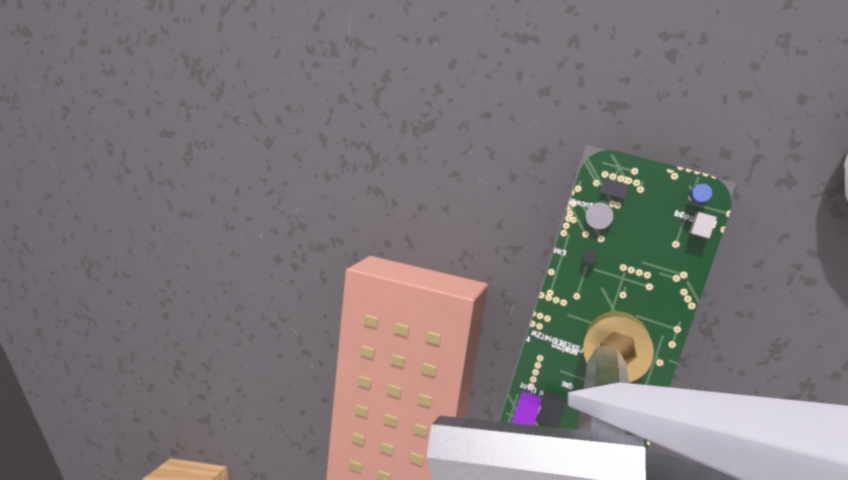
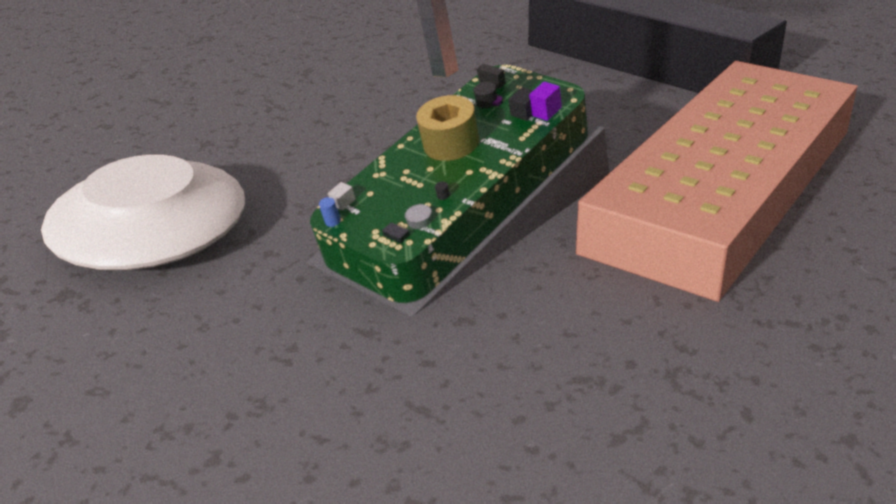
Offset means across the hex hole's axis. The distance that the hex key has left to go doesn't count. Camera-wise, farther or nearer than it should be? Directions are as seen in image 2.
Nearer

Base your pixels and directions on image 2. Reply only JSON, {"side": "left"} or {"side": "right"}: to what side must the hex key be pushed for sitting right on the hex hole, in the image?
{"side": "left"}

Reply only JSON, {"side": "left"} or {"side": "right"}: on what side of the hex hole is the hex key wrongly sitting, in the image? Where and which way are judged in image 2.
{"side": "right"}

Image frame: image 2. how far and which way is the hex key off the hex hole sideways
2.6 mm right

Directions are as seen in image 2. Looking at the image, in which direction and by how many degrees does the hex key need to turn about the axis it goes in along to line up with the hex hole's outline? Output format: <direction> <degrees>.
clockwise 16

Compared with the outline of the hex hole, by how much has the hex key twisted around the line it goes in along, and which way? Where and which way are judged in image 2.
Anticlockwise, 16°.
